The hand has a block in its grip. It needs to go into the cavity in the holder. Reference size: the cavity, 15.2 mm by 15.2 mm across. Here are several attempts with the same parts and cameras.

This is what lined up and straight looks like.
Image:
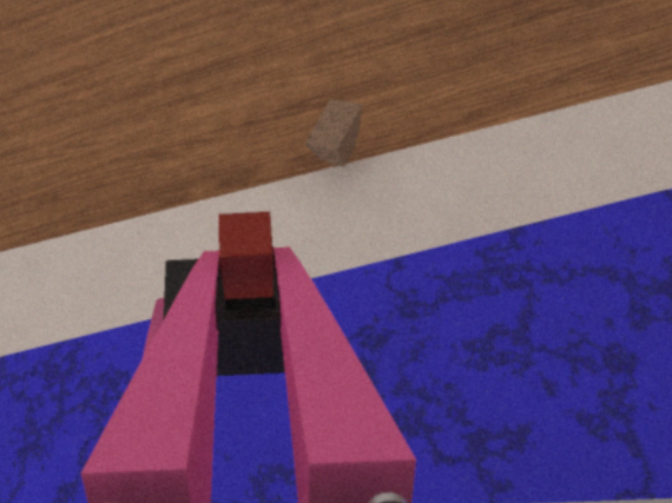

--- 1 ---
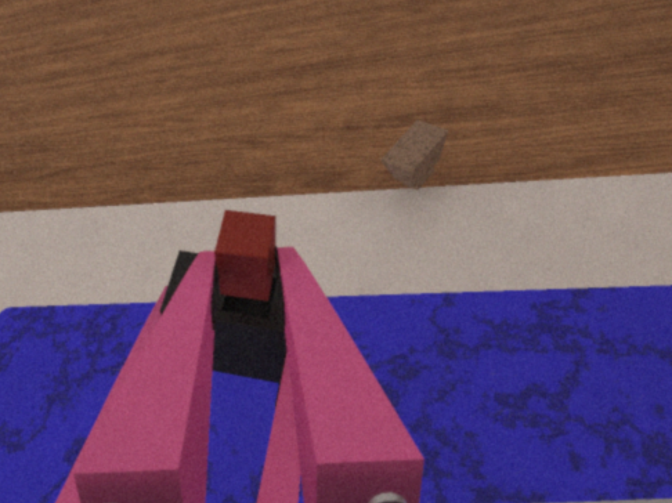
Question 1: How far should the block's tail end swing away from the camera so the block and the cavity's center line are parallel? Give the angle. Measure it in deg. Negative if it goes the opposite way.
0
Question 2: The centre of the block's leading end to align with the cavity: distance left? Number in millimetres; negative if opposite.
+0.1
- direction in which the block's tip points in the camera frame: [0.05, 0.51, 0.86]

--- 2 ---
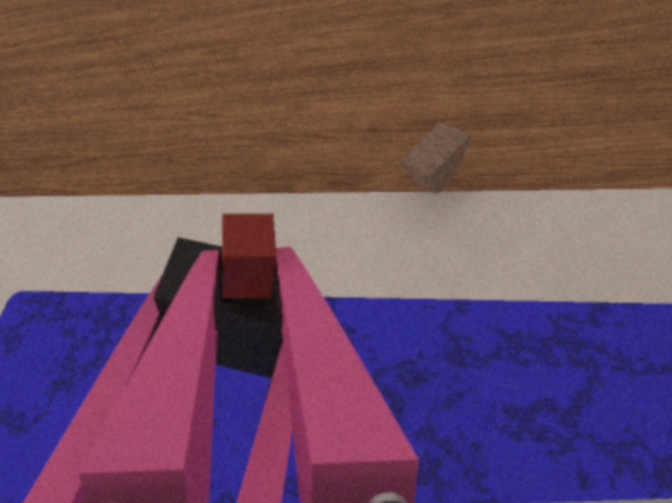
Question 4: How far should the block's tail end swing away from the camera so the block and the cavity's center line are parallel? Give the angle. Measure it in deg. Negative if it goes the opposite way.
+2
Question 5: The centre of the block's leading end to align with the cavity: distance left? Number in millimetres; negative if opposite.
+0.2
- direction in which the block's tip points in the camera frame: [-0.02, 0.49, 0.87]

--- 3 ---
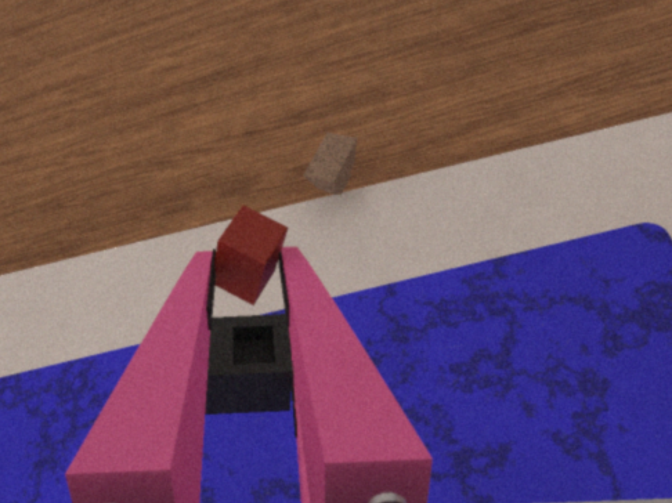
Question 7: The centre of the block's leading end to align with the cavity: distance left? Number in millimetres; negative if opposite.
-1.6
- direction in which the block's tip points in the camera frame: [-0.12, 0.51, 0.85]

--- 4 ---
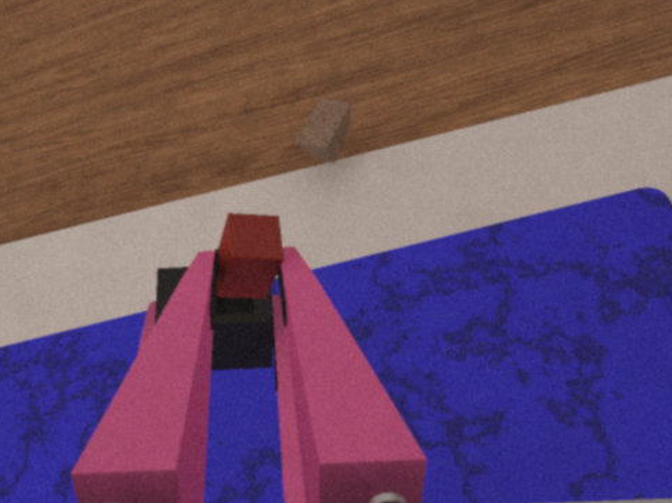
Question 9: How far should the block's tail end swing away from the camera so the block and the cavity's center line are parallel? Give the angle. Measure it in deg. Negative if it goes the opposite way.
+2
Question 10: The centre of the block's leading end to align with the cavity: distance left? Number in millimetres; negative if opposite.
+3.3
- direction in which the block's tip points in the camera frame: [-0.18, 0.48, 0.86]

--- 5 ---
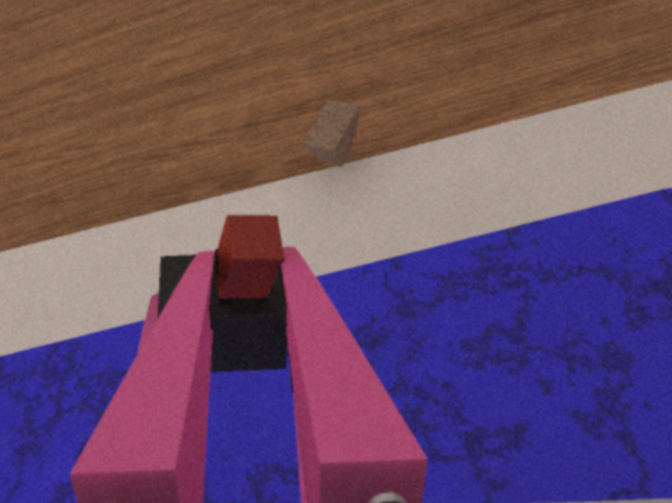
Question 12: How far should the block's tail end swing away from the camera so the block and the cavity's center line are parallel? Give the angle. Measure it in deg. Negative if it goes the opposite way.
+4
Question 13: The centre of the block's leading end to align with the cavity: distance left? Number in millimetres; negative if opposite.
-0.7
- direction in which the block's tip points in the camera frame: [-0.18, 0.46, 0.87]

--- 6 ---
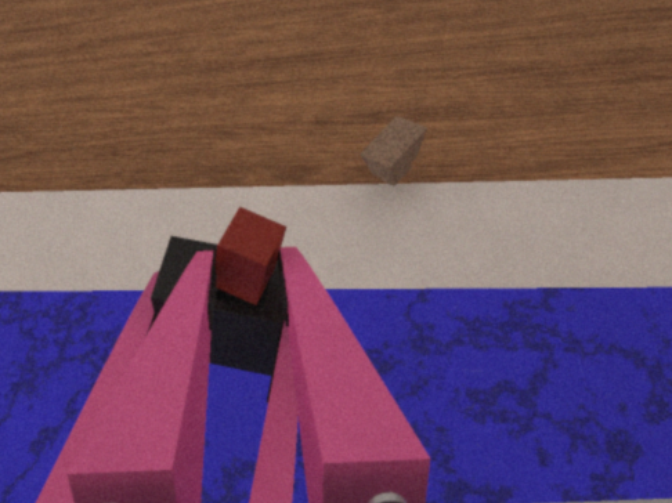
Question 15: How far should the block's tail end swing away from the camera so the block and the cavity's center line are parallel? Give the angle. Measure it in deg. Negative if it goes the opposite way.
+1
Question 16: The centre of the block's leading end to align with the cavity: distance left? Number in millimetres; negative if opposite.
-0.1
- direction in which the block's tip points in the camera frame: [-0.10, 0.49, 0.87]

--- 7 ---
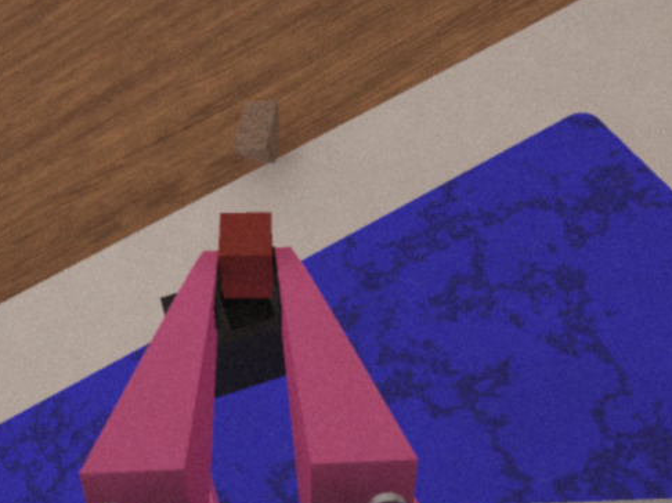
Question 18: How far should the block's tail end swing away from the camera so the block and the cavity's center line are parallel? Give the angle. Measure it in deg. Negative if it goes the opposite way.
0
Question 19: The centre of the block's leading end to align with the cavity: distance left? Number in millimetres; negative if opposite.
+1.9
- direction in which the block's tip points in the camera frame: [0.05, 0.51, 0.86]
